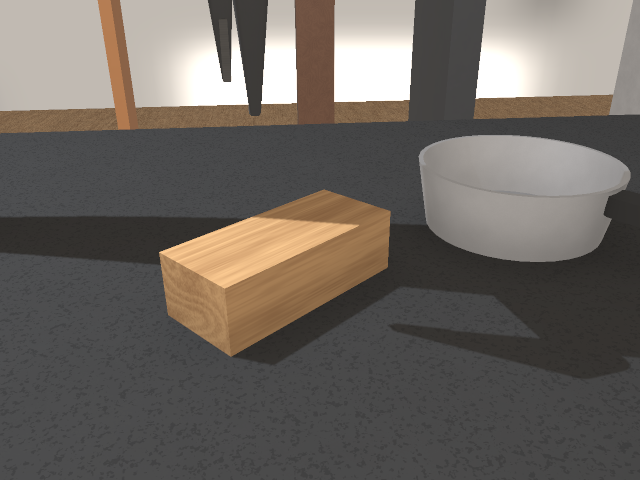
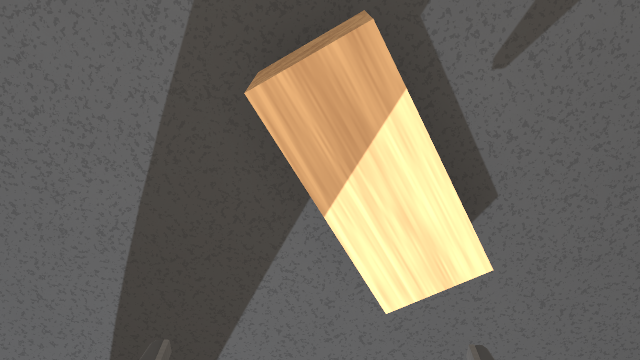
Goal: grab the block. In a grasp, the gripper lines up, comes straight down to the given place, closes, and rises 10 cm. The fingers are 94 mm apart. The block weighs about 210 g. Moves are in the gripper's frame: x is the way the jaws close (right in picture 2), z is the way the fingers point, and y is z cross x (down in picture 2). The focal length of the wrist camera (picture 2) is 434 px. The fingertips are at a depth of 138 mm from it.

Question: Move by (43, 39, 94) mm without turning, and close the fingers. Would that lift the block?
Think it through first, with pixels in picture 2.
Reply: Open fingertips: (313, 267) and (484, 270)
Their height above the table: 25 mm
Way in: clear.
The fingers overlap it by 17 mm from their tips.
They meet a corner or a slope.
That's too steep for friction to hold.
Answer: No.

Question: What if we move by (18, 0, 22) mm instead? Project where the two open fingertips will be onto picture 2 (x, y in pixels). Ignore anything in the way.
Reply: (238, 299) and (497, 303)
